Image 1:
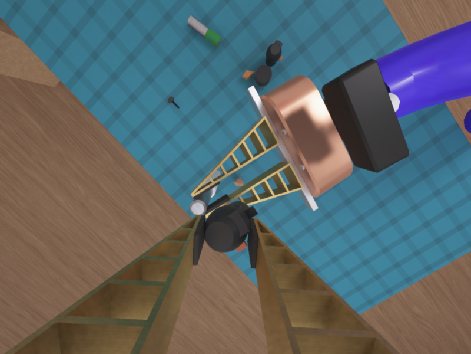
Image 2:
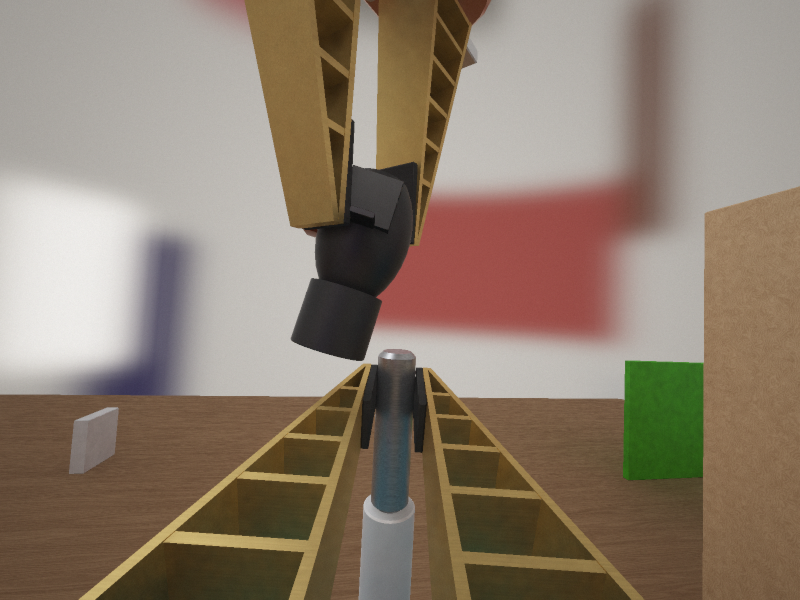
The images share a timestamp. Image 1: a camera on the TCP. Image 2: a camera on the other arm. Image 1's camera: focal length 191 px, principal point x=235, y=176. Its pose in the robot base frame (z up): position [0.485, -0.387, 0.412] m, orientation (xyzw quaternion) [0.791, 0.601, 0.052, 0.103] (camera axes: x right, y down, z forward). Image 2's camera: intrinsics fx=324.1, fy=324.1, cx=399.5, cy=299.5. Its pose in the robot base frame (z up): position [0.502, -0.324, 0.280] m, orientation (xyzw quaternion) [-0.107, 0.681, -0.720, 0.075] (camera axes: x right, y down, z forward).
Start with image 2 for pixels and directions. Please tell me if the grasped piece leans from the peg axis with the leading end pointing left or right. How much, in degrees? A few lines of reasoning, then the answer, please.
Leading end at x=327, y=350
50 mm back along its center line: x=380, y=188
If it were straight, that would be at x=336, y=172
The difference has a component of 43.6 px right
At about 3.48 px/mm, that's 43.6 / 3.48 = 12.5 mm
Its back end leans asin(12.5 / 50) = 14° that way, so its leading end points left
=> Left, 14 deg
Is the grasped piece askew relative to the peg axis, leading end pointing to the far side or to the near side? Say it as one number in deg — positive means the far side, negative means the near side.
-6
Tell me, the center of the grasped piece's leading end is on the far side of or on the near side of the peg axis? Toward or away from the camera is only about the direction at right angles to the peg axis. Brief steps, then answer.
Image 2: leading end at x=327, y=350, peg at x=397, y=351
Image 1: leading end at x=238, y=214, peg at x=197, y=208
Let g be the gap along the axis, d the offset away from image 2's camera, and s the offset to the right in image 2
s ≈ -22.2 mm
In image 2 it looks -0.7 mm out along the axis: 0.99 g + 0.17 d + 0.02 s = -0.7
In image 1 it looks -10.1 mm out along the axis: 0.39 g + 0.83 d - 0.41 s = -10.1
Solving: g = 4.0 mm, d = -25.0 mm
=> Near side
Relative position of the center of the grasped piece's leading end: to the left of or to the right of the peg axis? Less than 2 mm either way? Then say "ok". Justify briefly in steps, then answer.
Leading end at x=327, y=350, peg at x=397, y=351
Gap along the axis ≈ 4.0 mm
Pushed straight on, it lands at x=327, y=364
Its miss has a component of 68.6 px left
Scale that way ≈ 3.09 px/mm
Offset = 68.6 / 3.09 = 22.2 mm
=> Left
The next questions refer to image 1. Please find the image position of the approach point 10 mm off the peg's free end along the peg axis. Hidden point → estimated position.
x=195, y=213
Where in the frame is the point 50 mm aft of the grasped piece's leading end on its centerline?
x=219, y=235
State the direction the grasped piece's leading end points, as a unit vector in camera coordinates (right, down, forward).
[0.22, -0.04, 0.97]
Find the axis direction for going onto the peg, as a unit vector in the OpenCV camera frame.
[-0.01, -0.19, 0.98]
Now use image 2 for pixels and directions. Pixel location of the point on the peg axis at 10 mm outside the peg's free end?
x=398, y=324
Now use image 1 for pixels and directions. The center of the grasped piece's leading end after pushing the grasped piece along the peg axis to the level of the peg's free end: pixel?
x=238, y=212
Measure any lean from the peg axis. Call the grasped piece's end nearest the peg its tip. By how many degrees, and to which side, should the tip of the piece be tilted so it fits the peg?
15° to the left
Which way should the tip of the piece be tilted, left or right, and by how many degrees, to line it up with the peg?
Left, 15 degrees
